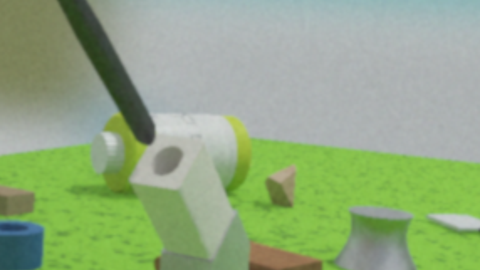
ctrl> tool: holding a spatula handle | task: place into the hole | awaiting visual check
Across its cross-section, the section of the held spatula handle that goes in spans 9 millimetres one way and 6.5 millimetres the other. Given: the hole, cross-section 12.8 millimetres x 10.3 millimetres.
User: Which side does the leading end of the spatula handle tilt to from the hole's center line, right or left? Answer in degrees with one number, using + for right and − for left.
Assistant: 3
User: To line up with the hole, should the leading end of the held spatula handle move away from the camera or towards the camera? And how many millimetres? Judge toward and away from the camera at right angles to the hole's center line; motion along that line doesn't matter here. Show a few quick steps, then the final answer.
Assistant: Leading end at (149, 139), hole at (166, 160)
Gap along the axis ≈ 4.3 mm
Pushed straight in, it lands at (154, 148)
Its miss has a component of 16.6 px away from the camera
Scale that way ≈ 2.08 px/mm
Offset = 16.6 / 2.08 = 8.0 mm
Final answer: Towards, 8.0 mm
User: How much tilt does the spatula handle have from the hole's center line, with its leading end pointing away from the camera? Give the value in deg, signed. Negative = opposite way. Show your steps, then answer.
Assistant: If it were straight, the spatula handle would be seen about 48° from end-on
It's seen about 43° from end-on
Its rear end leans 48 - 43 = 5° towards the camera, so its leading end points away from the camera
Final answer: 5
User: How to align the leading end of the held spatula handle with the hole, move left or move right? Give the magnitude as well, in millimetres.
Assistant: Right, 2.0 mm
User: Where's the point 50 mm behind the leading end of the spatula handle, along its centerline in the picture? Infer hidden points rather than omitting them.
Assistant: (90, 33)
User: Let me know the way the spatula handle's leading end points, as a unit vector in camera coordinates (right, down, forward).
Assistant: [0.31, 0.56, 0.77]
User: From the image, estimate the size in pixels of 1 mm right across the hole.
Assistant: 3.1
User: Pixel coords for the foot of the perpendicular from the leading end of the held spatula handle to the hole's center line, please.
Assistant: (162, 151)
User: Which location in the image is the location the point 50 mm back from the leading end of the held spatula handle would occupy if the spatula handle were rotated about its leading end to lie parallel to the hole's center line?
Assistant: (94, 20)
